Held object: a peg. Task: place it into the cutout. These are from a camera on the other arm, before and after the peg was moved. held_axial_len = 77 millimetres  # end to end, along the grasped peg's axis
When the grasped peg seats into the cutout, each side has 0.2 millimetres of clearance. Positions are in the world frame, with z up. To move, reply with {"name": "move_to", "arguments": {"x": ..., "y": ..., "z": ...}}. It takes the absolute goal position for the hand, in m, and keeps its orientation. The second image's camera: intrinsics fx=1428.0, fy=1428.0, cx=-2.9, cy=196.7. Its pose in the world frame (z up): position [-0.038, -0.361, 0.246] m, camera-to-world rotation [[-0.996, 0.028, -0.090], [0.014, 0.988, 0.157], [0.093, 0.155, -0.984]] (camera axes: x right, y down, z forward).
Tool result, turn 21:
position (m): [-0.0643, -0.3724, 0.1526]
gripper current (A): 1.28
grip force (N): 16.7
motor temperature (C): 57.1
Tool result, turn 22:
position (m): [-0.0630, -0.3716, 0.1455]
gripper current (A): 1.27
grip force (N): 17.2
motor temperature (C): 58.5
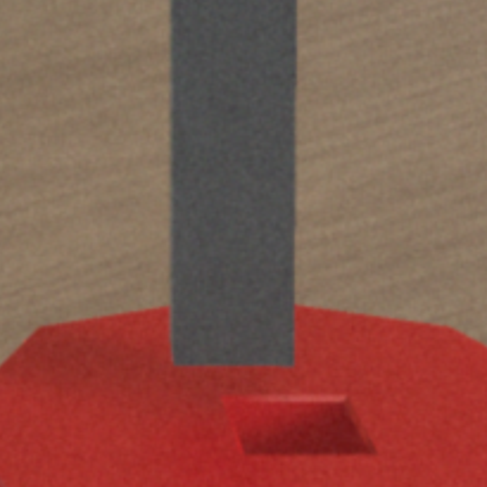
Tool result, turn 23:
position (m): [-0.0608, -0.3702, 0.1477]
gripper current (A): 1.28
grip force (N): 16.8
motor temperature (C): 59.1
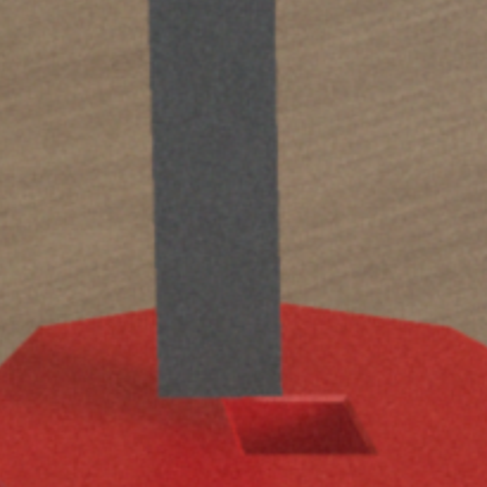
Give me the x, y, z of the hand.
[-0.0608, -0.3702, 0.1477]
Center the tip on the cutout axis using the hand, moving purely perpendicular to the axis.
{"name": "move_to", "arguments": {"x": -0.0663, "y": -0.3701, "z": 0.1482}}
